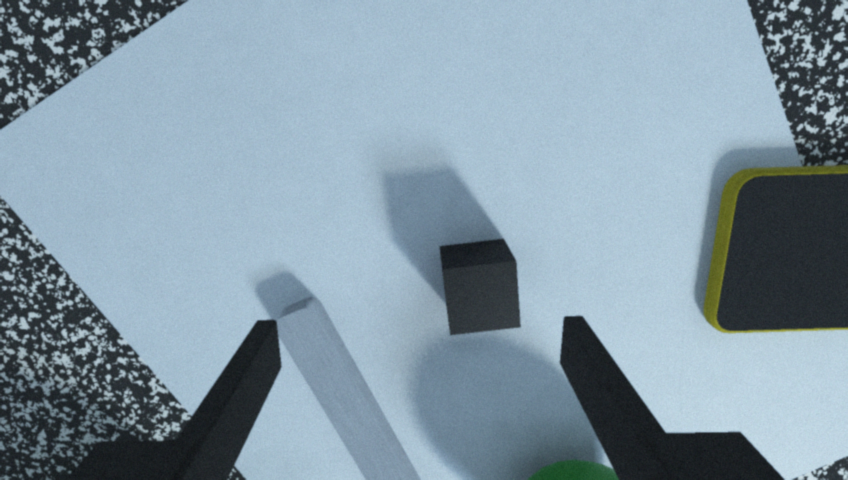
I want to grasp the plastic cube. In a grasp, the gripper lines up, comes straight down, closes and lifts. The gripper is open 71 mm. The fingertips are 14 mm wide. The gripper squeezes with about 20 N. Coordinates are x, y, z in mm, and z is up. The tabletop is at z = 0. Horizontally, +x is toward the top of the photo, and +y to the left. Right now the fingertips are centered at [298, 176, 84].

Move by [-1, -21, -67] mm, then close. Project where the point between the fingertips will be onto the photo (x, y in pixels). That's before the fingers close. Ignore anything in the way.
[475, 256]

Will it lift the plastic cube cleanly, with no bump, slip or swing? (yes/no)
yes

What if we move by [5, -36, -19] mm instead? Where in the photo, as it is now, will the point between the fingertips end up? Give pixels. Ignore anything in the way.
[545, 293]

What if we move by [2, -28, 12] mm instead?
[544, 360]
